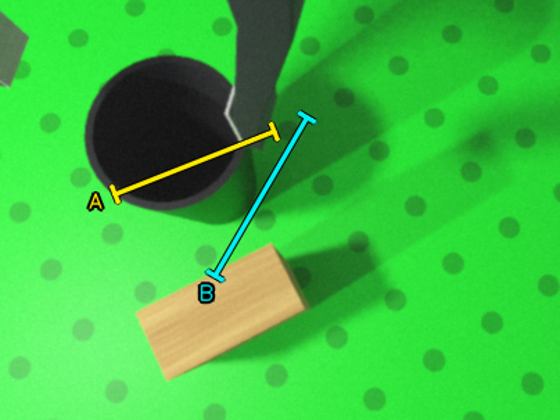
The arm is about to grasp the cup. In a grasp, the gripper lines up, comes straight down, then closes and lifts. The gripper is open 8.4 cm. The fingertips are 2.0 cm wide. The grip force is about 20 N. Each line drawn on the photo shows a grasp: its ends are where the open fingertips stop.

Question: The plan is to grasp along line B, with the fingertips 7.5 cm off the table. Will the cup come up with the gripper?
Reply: No
